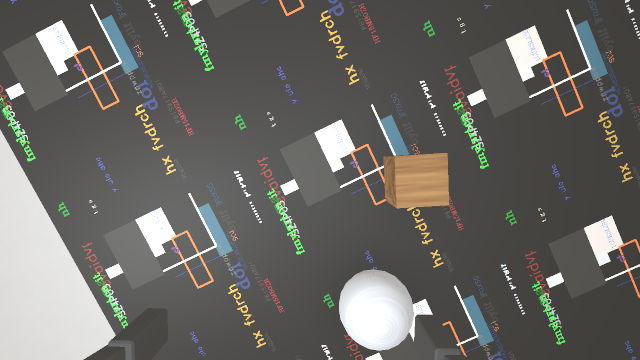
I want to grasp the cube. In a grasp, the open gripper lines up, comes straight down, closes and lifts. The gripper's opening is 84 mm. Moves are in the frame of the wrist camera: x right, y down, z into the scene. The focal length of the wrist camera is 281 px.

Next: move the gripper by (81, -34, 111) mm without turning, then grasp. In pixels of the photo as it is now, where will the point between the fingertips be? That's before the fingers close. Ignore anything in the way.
(416, 202)

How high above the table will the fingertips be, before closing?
23 mm

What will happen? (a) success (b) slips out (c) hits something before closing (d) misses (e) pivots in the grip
a
